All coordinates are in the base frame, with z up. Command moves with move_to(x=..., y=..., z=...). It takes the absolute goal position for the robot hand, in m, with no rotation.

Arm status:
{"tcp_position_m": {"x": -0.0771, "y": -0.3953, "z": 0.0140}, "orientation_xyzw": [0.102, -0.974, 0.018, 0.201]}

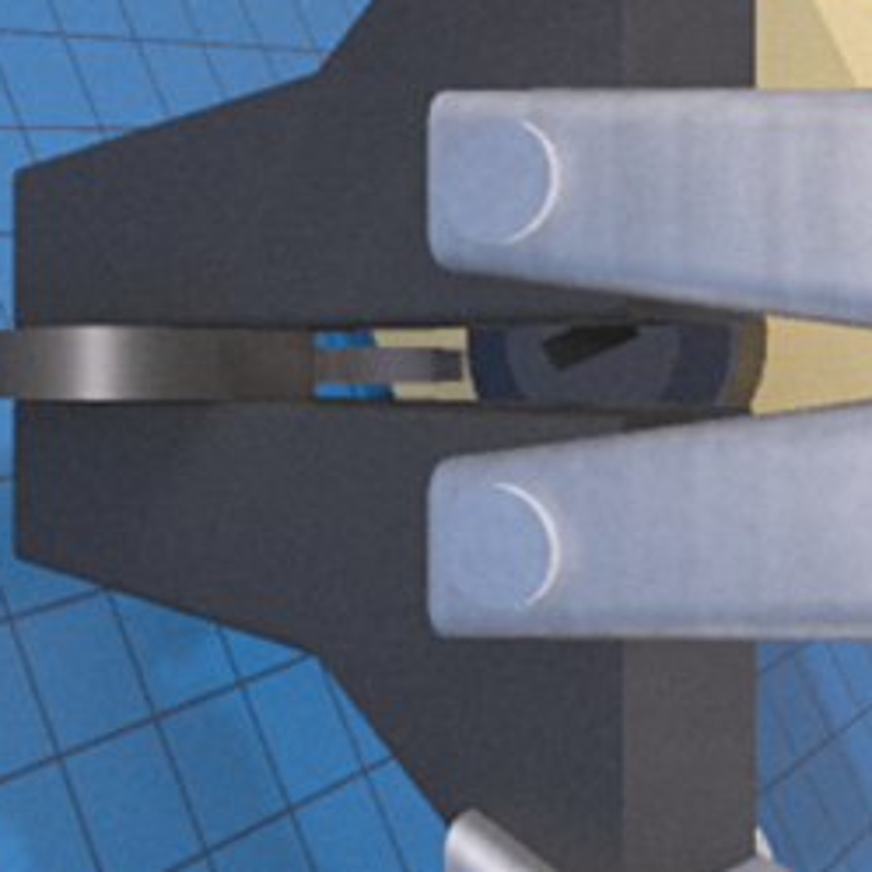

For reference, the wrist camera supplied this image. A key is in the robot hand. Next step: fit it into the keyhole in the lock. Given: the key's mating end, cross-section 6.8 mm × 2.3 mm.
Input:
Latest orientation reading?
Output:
[0.102, -0.974, 0.018, 0.201]
